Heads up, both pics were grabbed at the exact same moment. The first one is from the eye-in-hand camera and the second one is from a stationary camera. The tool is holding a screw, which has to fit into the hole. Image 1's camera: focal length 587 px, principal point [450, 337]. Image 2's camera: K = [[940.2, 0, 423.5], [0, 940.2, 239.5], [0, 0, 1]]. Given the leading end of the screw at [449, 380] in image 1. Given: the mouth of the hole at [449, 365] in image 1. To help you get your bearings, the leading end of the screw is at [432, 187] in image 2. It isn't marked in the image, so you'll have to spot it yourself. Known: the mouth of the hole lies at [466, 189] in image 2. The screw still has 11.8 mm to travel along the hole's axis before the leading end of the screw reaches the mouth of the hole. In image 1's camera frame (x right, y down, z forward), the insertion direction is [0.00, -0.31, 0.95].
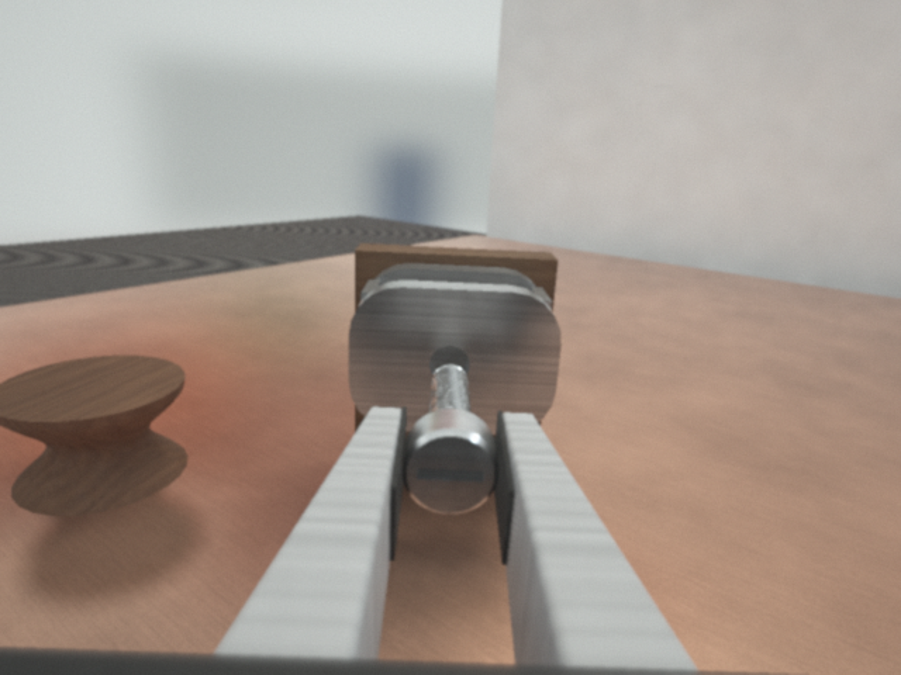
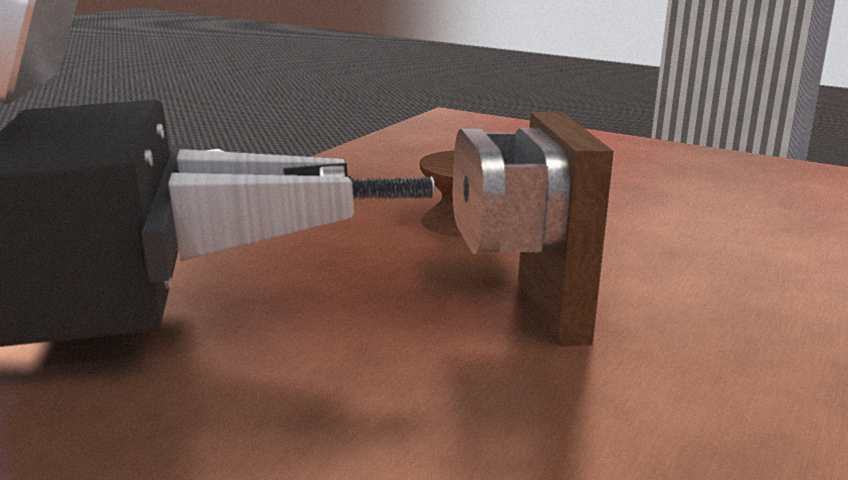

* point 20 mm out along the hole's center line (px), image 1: [449, 399]
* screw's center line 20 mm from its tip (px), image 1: [450, 422]
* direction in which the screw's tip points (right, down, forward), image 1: [0.00, -0.31, 0.95]
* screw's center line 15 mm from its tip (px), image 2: [389, 188]
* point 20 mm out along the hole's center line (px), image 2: [408, 190]
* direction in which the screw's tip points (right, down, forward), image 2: [0.99, -0.02, 0.16]
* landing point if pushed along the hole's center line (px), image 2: [466, 187]
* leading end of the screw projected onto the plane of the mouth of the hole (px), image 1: [449, 362]
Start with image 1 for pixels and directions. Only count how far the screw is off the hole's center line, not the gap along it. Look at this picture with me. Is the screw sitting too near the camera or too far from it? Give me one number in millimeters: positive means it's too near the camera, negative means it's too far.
+0.8 mm
